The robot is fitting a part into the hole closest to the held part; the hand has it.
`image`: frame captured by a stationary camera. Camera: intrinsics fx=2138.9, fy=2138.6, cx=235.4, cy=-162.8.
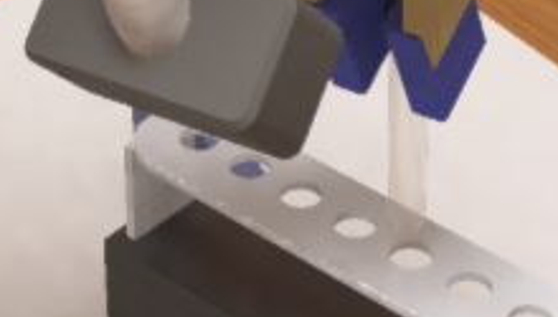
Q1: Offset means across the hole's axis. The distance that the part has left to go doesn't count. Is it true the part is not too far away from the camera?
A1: Yes
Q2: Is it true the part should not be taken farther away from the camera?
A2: No
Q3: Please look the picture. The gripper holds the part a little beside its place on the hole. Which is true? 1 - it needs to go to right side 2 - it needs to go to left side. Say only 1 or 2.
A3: 1
